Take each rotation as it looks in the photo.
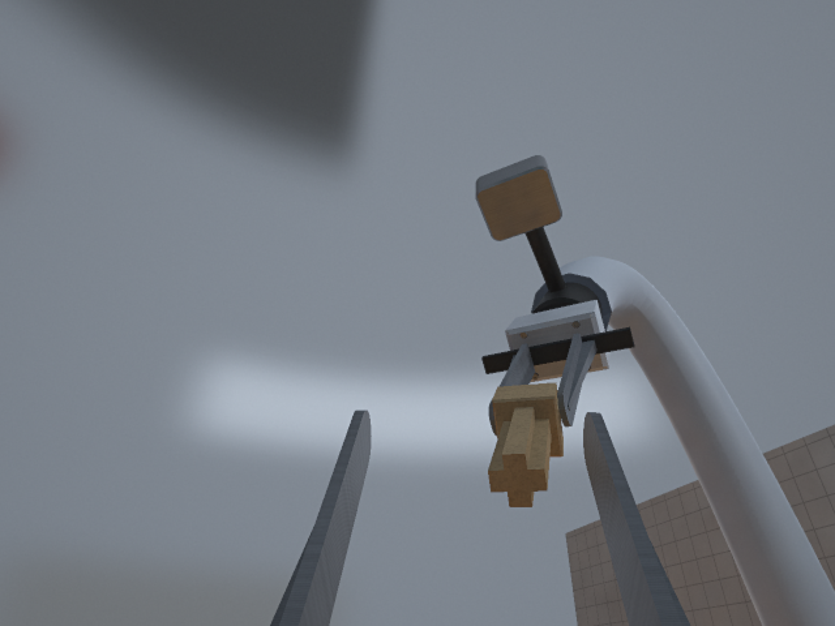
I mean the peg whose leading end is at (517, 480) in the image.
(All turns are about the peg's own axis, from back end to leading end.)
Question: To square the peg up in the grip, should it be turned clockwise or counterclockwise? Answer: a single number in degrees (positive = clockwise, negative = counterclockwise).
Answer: -7
